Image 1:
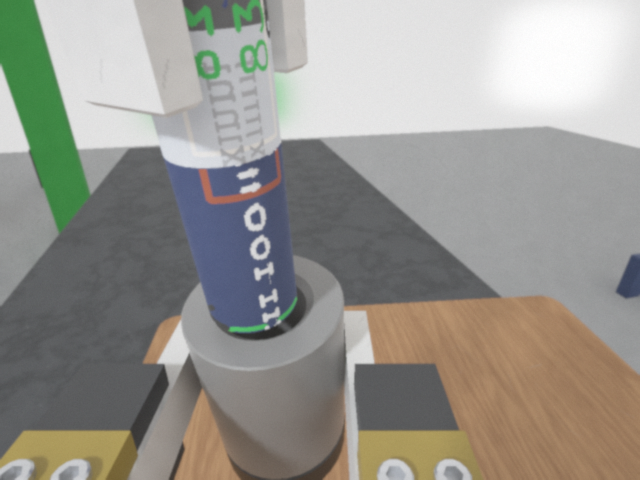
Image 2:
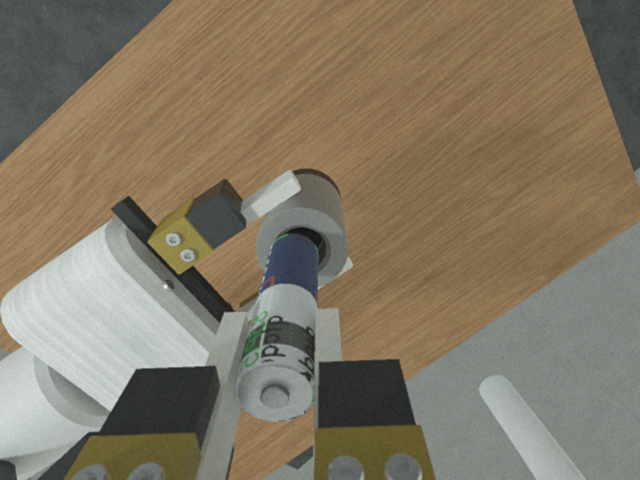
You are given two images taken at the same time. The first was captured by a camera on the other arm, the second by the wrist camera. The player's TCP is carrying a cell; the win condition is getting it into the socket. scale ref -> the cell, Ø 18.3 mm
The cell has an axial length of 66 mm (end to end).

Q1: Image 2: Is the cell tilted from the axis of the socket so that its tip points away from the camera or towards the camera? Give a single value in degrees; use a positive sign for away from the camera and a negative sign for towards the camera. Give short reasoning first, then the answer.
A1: If it were straight, the cell would be seen about 28° from end-on
It's seen about 28° from end-on
Its rear end leans 28 - 28 = 0°
=> 0
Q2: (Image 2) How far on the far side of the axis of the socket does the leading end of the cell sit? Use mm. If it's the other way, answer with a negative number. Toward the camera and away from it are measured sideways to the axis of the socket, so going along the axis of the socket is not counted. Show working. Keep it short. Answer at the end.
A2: Image 2: tip at (293, 255), socket at (302, 251)
Image 1: tip at (253, 300), socket at (263, 301)
Let g be the gap along the axis, d the offset away from image 2's camera, and s the offset to the right in image 2
s ≈ -2.9 mm
In image 2 it looks 1.7 mm out along the axis: 0.46 g + 0.89 d + 0.02 s = 1.7
In image 1 it looks 0.5 mm out along the axis: 0.73 g - 0.55 d + 0.41 s = 0.5
Solving: g = 2.7 mm, d = 0.6 mm
=> 0.6
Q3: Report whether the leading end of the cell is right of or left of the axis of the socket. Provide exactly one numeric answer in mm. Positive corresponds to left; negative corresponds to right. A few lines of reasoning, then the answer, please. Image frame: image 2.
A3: Tip at (293, 255), socket at (302, 251)
Gap along the axis ≈ 2.7 mm
Pushed straight in, it lands at (294, 251)
Its miss has a component of 7.6 px left
Scale that way ≈ 2.64 px/mm
Offset = 7.6 / 2.64 = 2.9 mm
=> 2.9
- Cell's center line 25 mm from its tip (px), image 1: (233, 195)
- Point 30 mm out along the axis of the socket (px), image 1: (241, 176)
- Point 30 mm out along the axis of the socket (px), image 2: (297, 296)
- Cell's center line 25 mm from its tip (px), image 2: (288, 292)
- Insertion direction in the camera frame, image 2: [-0.01, -0.44, 0.90]
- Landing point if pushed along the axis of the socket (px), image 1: (255, 309)
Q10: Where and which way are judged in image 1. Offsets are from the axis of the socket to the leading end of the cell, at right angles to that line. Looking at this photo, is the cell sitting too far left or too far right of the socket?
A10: It's sitting too far left.
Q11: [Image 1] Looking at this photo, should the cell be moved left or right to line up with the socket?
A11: It should be moved right.
